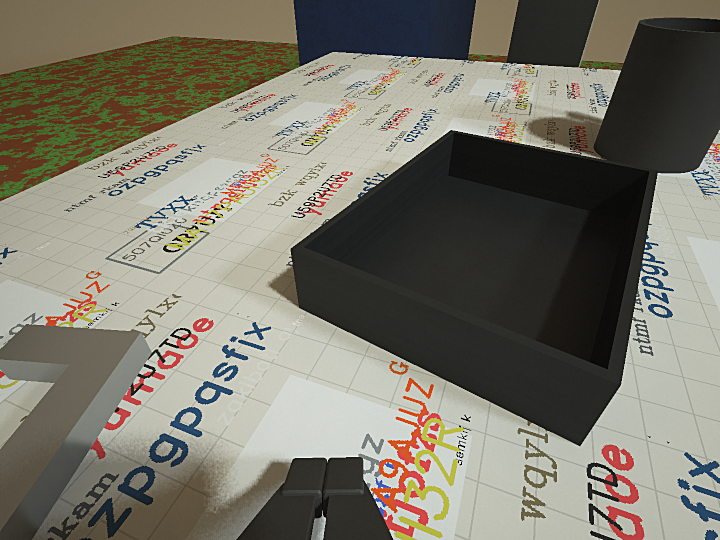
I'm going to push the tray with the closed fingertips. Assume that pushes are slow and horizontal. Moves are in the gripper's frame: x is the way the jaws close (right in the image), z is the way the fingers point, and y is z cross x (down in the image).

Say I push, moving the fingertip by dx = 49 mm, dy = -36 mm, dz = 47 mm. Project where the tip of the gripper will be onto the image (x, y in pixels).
(457, 317)

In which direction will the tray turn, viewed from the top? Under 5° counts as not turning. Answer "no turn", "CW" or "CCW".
no turn

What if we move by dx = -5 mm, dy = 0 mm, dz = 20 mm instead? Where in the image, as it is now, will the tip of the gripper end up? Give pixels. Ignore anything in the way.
(318, 437)
